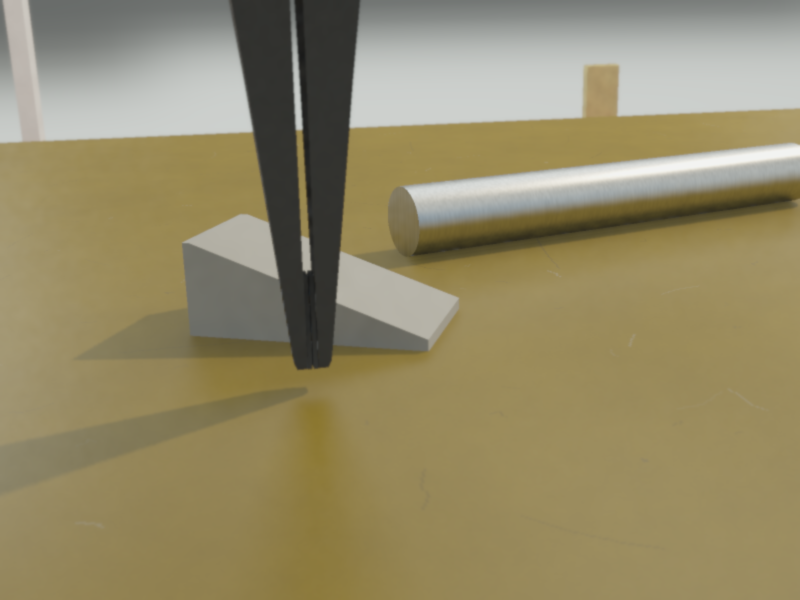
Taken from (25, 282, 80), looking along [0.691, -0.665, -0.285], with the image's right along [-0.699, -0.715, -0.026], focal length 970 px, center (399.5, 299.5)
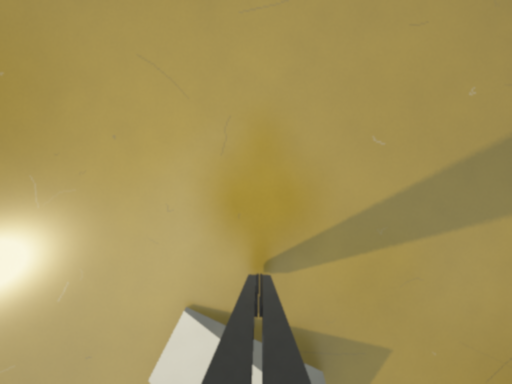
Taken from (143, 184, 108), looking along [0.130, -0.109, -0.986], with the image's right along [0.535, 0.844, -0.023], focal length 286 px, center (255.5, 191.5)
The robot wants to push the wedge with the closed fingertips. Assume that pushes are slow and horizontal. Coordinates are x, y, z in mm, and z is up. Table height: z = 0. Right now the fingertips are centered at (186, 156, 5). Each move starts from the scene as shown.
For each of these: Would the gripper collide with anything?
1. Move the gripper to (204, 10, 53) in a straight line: No.
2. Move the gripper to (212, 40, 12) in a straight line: Yes.
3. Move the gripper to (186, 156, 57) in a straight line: No.
